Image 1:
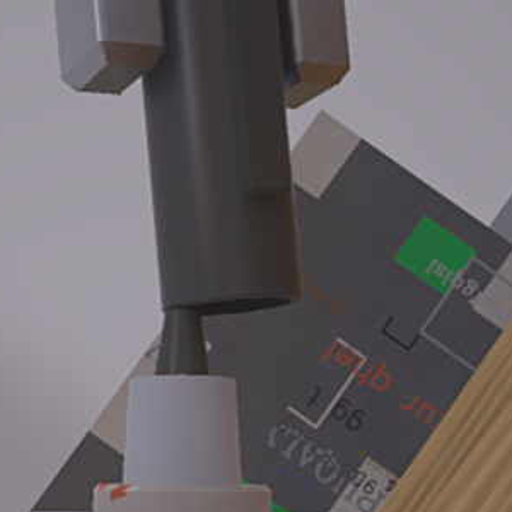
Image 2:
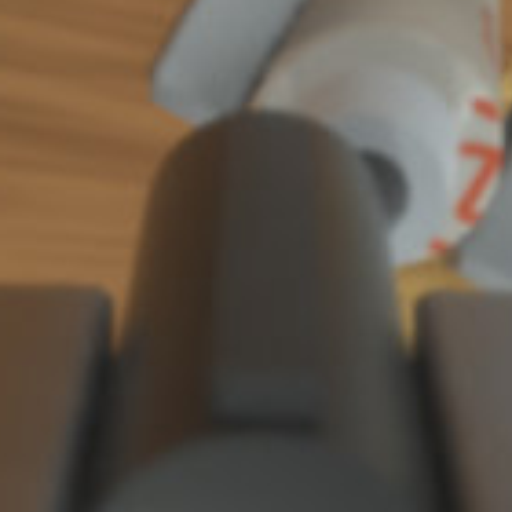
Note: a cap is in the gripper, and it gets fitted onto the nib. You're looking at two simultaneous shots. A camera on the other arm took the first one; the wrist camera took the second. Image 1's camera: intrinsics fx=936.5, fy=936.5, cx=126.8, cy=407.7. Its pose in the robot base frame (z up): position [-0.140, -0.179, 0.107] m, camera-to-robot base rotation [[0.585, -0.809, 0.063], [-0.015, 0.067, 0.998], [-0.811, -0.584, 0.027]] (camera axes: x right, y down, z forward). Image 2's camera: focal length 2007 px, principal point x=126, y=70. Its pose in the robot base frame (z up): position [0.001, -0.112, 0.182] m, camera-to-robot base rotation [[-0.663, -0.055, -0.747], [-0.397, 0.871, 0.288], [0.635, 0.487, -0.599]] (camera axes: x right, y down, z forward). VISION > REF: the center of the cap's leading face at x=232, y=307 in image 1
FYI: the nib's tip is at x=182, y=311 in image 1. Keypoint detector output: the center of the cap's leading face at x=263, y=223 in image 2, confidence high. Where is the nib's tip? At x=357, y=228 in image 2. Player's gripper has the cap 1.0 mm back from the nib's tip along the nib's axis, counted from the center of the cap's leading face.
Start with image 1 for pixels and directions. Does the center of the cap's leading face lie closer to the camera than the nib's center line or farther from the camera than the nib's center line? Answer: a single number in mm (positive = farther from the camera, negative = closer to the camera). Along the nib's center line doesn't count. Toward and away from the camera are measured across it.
3.0

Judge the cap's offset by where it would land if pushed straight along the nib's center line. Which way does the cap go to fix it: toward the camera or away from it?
Toward the camera, 3.0 mm.

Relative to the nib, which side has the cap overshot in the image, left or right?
Right

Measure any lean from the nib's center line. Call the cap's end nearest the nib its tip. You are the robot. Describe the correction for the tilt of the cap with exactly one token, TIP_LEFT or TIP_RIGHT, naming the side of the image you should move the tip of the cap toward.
TIP_LEFT

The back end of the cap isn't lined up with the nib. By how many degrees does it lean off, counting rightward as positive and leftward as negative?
-5°

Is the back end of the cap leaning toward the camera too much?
Yes
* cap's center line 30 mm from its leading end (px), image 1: x=210, y=65
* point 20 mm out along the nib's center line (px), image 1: x=183, y=148
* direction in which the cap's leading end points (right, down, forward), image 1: [0.09, 1.00, -0.02]
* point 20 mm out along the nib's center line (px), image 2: x=337, y=327
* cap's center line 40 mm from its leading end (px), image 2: x=261, y=457
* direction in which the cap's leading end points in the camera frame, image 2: [0.07, -0.24, 0.97]
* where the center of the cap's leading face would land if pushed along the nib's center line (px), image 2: x=264, y=218
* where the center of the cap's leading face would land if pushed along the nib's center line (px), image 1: x=232, y=315

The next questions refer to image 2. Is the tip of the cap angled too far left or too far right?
Too far left

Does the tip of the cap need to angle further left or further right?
Further right
